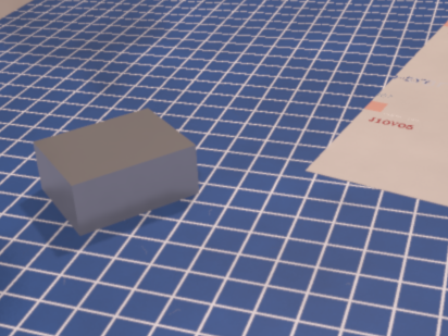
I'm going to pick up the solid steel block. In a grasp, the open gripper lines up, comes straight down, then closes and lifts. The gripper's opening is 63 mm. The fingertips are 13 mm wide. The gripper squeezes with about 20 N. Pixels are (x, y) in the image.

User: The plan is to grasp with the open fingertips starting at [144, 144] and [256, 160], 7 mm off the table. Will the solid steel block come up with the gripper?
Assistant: No.
